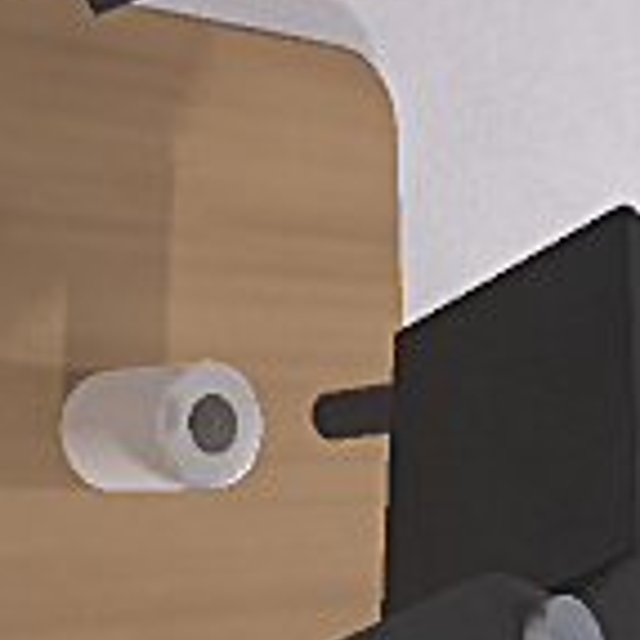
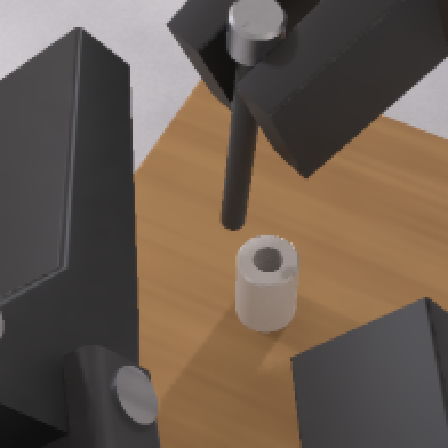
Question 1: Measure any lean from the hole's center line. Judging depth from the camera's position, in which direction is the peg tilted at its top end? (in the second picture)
Toward the camera's position
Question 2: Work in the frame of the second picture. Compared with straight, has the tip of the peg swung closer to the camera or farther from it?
farther
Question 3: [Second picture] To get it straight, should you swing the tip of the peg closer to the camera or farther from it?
closer
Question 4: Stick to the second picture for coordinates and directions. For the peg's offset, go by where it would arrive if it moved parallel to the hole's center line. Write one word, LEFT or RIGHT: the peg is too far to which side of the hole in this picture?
LEFT
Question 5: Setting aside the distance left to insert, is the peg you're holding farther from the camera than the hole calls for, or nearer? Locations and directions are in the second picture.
Farther
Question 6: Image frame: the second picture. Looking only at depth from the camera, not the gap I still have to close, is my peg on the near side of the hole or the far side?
It's on the far side.
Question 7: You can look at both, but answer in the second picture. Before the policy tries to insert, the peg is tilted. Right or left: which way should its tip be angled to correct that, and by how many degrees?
Right, 4 degrees
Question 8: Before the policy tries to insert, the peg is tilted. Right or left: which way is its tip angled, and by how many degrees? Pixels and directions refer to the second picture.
Left, 4 degrees
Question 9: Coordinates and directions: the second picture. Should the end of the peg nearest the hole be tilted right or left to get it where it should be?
right
